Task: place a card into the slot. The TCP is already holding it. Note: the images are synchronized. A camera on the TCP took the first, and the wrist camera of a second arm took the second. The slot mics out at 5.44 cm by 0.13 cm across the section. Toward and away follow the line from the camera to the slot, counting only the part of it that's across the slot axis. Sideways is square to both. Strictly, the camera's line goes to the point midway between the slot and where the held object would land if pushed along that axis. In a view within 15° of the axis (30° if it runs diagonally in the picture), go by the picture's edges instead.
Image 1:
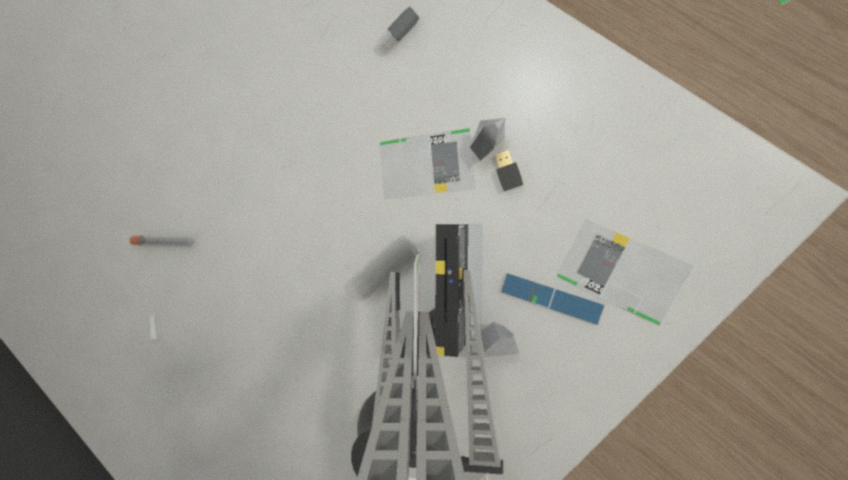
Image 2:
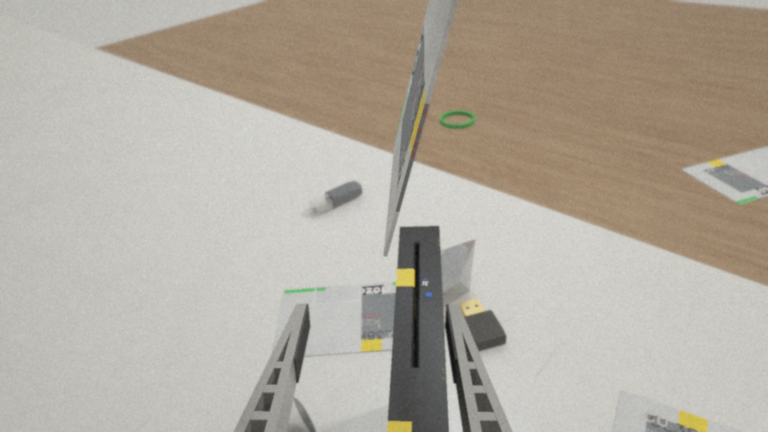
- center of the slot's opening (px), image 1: (445, 280)
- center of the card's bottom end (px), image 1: (419, 297)
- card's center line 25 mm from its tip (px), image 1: (418, 307)
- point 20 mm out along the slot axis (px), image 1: (437, 285)
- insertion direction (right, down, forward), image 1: [0.28, -0.04, 0.96]
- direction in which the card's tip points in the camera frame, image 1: [0.00, -0.04, 1.00]
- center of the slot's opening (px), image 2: (416, 295)
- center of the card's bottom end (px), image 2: (391, 190)
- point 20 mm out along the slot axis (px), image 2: (413, 246)
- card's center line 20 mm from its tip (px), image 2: (408, 122)
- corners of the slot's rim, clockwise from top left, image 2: (415, 244), (418, 244), (417, 363), (412, 363)
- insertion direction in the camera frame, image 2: [0.07, 0.82, 0.57]
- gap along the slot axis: 42.1 mm
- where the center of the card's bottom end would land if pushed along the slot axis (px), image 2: (400, 305)
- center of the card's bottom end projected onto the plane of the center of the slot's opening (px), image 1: (438, 286)

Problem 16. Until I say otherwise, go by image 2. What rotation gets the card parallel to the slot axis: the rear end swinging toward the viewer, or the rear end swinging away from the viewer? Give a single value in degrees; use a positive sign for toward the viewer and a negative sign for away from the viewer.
-1

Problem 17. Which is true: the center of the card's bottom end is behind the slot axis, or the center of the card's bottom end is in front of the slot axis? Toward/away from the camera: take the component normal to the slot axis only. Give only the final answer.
in front

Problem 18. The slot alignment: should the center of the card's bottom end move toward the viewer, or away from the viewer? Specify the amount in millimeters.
3.8 mm away

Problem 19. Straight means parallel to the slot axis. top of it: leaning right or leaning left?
right

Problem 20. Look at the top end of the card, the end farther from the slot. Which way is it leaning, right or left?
Right

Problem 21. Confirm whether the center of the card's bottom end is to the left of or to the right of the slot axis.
left

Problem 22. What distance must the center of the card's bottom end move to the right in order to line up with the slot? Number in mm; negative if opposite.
5.0

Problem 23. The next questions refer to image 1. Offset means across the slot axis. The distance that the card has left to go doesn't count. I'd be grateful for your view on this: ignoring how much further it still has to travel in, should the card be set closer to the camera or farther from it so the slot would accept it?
closer

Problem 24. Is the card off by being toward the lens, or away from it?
Away from the lens, 6.2 mm.

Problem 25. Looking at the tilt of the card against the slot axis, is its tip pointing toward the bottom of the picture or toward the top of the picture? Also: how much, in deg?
8° up

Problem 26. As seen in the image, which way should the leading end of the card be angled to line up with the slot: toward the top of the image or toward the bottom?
bottom
